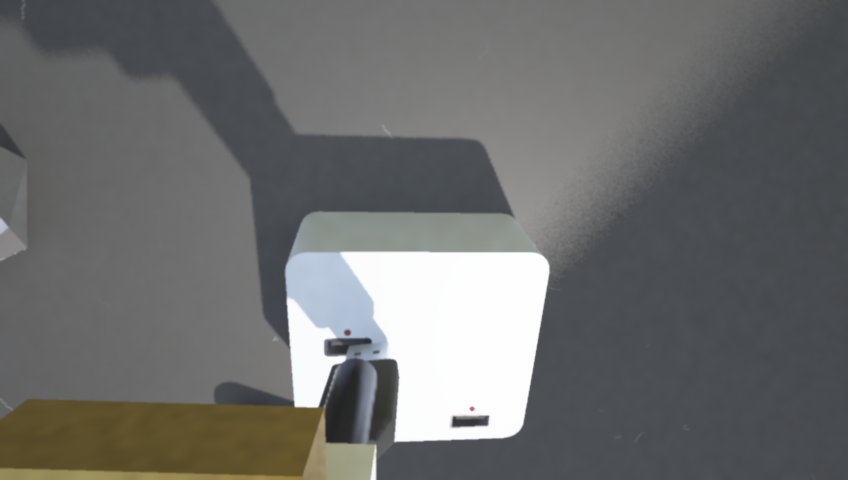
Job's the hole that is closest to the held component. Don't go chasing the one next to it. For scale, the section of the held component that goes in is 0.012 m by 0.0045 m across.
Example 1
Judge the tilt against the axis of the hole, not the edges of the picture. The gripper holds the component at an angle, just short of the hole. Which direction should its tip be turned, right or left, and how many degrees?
Left, 6 degrees

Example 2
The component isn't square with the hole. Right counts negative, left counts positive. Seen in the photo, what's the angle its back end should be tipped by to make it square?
-6°

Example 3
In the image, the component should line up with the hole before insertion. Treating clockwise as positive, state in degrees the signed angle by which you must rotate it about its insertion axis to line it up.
+9°

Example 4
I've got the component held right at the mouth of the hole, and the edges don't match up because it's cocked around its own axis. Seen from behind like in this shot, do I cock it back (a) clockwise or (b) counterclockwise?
a

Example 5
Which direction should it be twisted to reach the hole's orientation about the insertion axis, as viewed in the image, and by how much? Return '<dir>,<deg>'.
clockwise,9

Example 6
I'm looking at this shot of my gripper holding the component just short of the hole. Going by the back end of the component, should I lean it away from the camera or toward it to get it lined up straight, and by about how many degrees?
Away from the camera, 8°

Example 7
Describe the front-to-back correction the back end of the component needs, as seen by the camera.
Leaning away from the camera

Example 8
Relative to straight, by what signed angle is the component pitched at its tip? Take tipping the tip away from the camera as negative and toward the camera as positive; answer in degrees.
-8°

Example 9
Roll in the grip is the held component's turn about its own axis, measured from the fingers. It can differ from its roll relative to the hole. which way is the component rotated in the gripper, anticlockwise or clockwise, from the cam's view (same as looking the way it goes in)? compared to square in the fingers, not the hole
anticlockwise

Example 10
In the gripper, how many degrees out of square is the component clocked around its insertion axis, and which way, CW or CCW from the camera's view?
8° CCW

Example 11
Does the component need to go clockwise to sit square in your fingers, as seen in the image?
Yes

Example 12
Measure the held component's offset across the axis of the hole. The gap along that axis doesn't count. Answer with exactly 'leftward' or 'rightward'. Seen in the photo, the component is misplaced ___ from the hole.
rightward

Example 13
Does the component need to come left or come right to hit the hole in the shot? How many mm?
Left, 6 mm

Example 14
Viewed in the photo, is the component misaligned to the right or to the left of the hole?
Right
